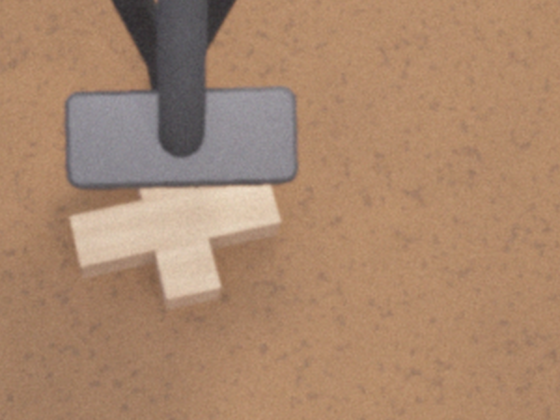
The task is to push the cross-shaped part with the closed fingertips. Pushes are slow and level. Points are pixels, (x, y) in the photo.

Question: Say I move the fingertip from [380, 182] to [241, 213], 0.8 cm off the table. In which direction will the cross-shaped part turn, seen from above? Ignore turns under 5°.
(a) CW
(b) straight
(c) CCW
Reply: b
